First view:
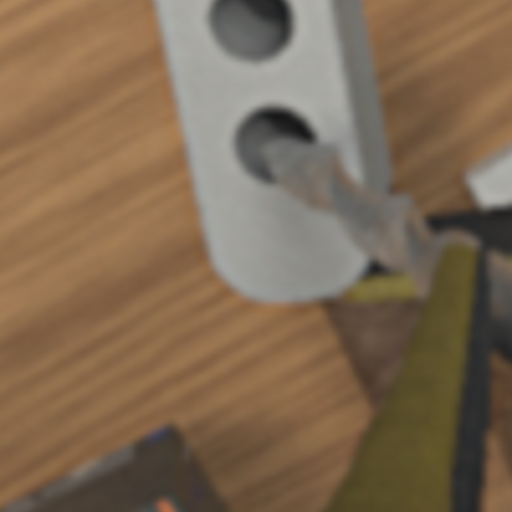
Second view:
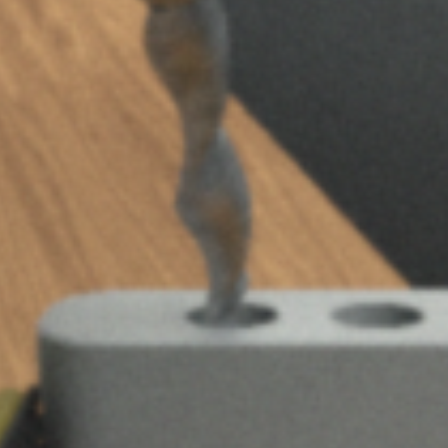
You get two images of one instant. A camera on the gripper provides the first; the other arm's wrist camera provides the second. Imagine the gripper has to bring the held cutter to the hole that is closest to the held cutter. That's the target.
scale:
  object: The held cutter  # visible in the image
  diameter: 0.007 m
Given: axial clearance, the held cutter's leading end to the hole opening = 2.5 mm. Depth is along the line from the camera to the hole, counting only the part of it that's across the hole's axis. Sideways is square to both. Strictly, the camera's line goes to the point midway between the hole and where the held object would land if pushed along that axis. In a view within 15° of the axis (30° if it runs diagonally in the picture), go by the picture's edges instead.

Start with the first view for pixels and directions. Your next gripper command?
Swing the held cutter's rear end 27.9 degrees left and 15.6 degrees away from the camera, pivoting on its leading end. Shift the held cutter 1.9 mm left and 0.9 mm away from the camera. Then push it straight in.
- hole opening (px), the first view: (275, 145)
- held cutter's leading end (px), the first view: (291, 153)
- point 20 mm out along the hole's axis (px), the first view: (242, 214)
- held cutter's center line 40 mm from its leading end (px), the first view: (468, 283)
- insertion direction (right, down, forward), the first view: [0.01, -0.33, 0.94]
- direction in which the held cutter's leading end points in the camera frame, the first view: [-0.51, -0.28, 0.81]
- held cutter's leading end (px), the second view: (227, 296)
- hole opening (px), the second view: (232, 315)
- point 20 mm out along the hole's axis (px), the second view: (228, 112)
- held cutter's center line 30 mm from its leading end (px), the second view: (186, 42)
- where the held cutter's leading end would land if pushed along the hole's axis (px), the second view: (228, 321)
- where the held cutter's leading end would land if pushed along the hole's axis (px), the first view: (295, 145)
